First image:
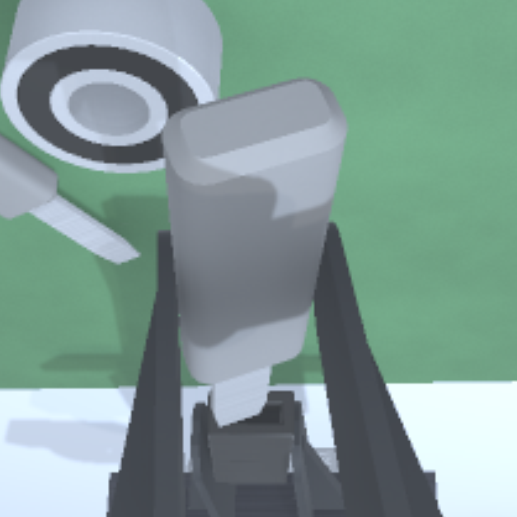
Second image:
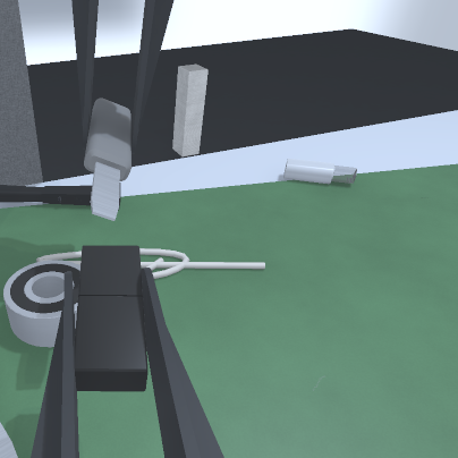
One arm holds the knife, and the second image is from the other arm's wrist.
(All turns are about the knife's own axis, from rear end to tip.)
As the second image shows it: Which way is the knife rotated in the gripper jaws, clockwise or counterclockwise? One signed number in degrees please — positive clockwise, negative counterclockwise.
16
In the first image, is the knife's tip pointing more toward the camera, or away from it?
Away
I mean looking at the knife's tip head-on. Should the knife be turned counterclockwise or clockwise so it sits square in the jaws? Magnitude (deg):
16 degrees counterclockwise
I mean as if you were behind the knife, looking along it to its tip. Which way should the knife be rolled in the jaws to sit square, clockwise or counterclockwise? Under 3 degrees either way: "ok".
Clockwise
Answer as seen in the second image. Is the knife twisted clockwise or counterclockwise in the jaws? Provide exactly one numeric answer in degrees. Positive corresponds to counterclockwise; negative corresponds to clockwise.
-16
